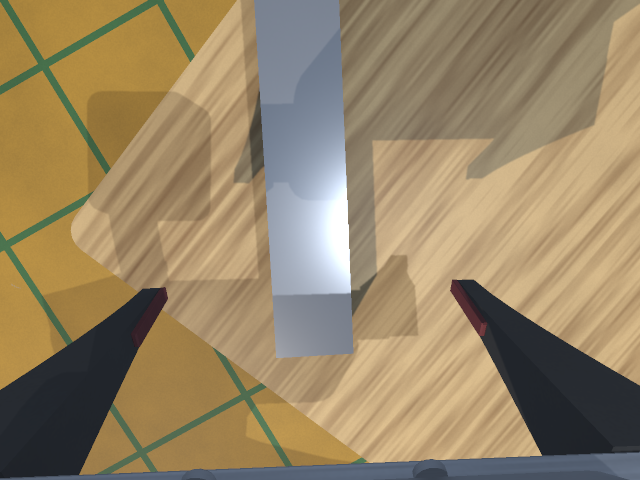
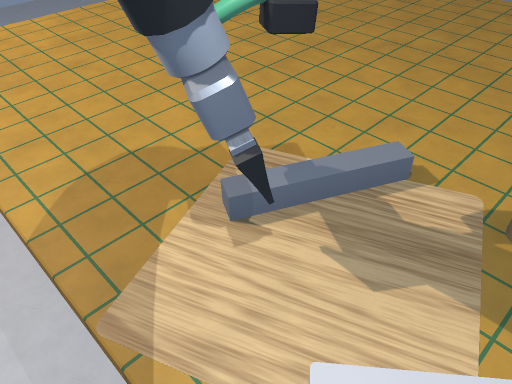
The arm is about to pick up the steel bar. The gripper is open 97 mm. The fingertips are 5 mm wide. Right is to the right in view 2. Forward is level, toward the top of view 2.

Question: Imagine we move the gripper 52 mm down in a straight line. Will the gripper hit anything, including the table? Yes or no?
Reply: Yes
